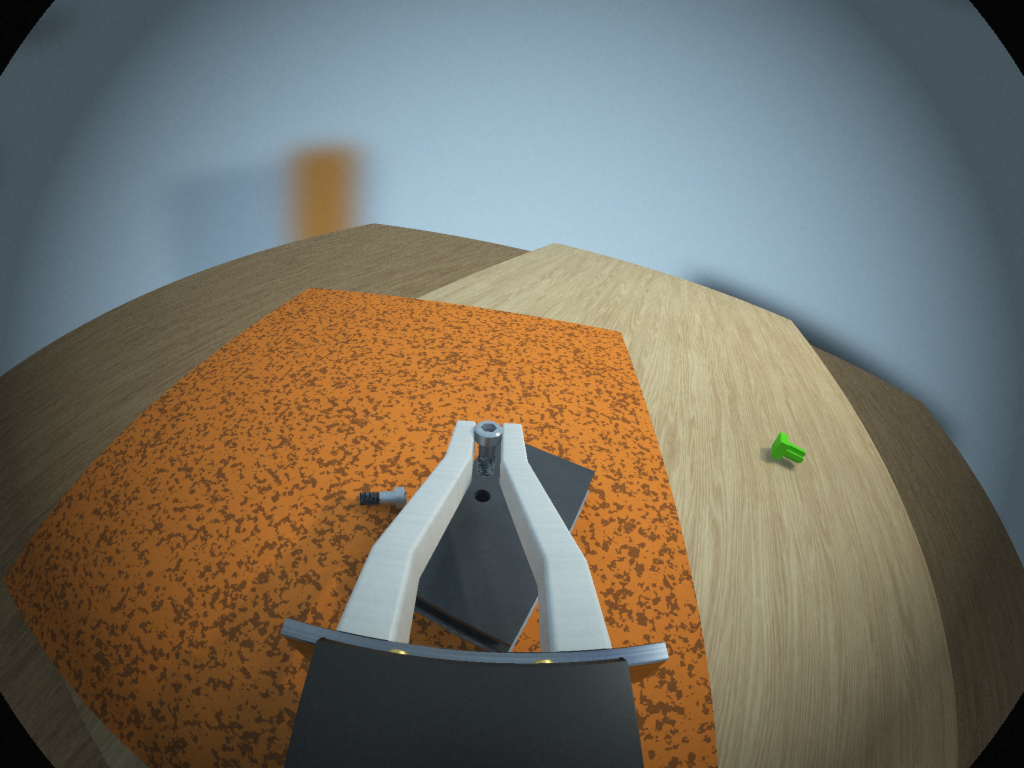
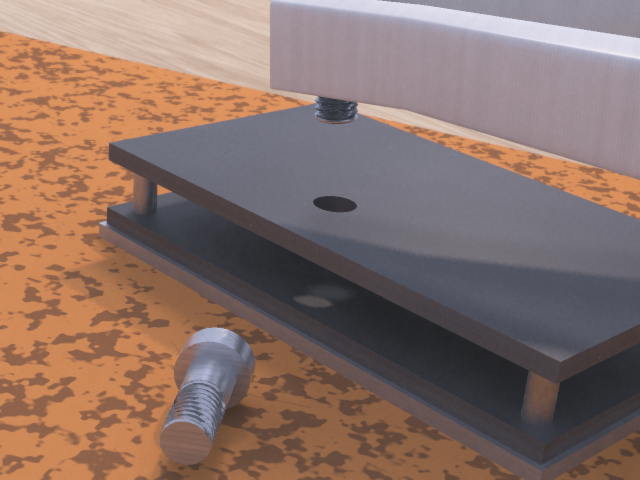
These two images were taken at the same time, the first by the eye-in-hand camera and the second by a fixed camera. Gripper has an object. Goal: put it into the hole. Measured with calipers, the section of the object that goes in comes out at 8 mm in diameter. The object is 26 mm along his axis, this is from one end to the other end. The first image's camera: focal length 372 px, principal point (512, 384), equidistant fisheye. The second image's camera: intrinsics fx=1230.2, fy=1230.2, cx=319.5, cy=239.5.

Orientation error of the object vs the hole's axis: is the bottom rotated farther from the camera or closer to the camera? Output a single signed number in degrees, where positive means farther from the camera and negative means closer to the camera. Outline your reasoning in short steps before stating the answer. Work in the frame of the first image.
Bottom at (485, 471)
20 mm back along its center line: (487, 438)
If it were straight, that would be at (489, 441)
The difference has a component of 2.5 px farther from the camera
At about 1.49 px/mm, that's 2.5 / 1.49 = 1.7 mm
Its back end leans asin(1.7 / 20) = 5° that way, so its bottom points closer to the camera
Answer: -5
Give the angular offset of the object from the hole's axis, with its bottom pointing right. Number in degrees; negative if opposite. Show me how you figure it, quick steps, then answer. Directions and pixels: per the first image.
Bottom at (485, 471)
20 mm back along its center line: (487, 438)
If it were straight, that would be at (489, 441)
The difference has a component of 1.4 px left
At about 2.25 px/mm, that's 1.4 / 2.25 = 0.6 mm
Its back end leans asin(0.6 / 20) = 2° that way, so its bottom points right
Answer: 2
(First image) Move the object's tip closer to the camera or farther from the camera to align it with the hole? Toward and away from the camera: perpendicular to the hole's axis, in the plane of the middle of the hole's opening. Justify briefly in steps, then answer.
The first image: bottom at (485, 471), hole at (482, 495)
The second image: bottom at (336, 118), hole at (335, 204)
Let g be the gap along the axis, d the offset away from the first image's camera, and s the offset to the right in the first image
s ≈ 0.0 mm
In the first image it looks 11.7 mm out along the axis: 0.64 g + 0.77 d = 11.7
In the second image it looks 15.6 mm out along the axis: 0.93 g + 0.11 d + 0.34 s = 15.6
Solving: g = 16.6 mm, d = 1.4 mm
Answer: Closer
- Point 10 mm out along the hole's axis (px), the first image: (484, 483)
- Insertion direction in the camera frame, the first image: [-0.13, 0.83, 0.54]
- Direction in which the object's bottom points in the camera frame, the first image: [-0.10, 0.88, 0.47]
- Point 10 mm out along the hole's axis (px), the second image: (340, 153)
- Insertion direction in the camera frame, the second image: [-0.09, 0.92, 0.39]
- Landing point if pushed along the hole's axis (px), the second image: (327, 202)
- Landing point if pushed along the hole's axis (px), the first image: (482, 493)
